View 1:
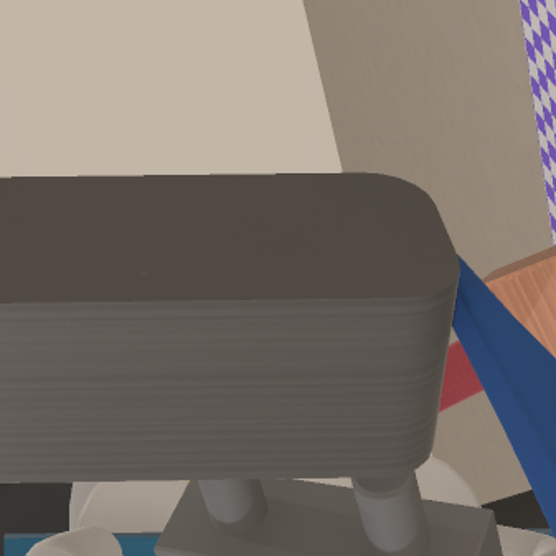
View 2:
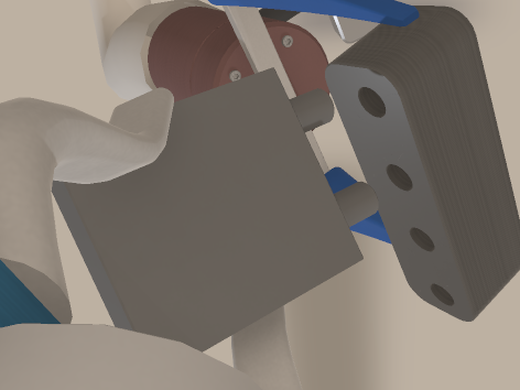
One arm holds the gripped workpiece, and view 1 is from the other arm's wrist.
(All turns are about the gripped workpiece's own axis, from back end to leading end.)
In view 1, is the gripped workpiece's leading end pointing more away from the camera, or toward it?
Toward

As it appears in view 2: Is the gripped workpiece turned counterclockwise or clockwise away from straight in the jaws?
Counterclockwise
